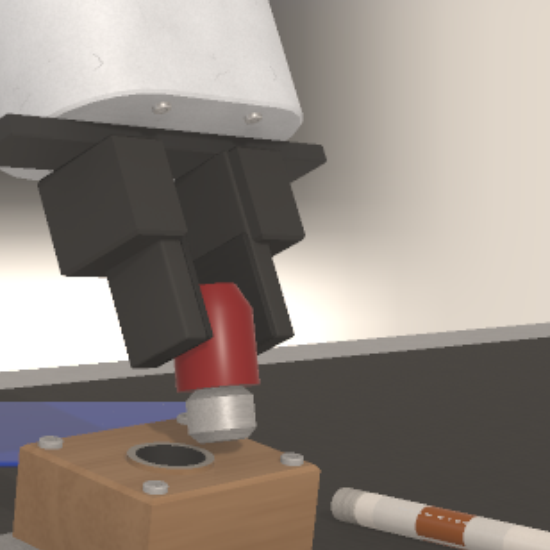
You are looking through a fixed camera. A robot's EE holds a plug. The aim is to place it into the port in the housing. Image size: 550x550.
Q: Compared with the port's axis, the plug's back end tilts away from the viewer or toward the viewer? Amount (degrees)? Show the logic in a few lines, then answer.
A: If it were straight, the plug would be seen about 73° from end-on
It's seen about 91° from end-on
Its back end leans 91 - 73 = 18° away from the viewer, so its tip points toward the viewer
Answer: 18 deg away
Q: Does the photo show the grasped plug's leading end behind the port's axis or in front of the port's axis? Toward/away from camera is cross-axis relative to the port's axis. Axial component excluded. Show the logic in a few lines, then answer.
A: Tip at (223, 440), port at (171, 455)
Gap along the axis ≈ 2.4 mm
Pushed straight in, it lands at (222, 449)
Its miss has a component of 9.7 px away from the viewer
Scale that way ≈ 1.14 px/mm
Offset = 9.7 / 1.14 = 8.5 mm
Answer: behind
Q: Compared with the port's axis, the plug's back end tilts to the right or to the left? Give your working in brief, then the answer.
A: Tip at (223, 440)
30 mm back along its center line: (212, 328)
If it were straight, that would be at (234, 331)
The difference has a component of 21.4 px to the left
At about 3.83 px/mm, that's 21.4 / 3.83 = 5.6 mm
Its back end leans asin(5.6 / 30) = 11° that way, so its tip points to the right
Answer: left
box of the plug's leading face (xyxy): [199, 438, 247, 443]
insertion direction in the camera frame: [-0.13, 0.97, 0.19]
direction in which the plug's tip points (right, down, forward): [0.11, 0.99, -0.10]
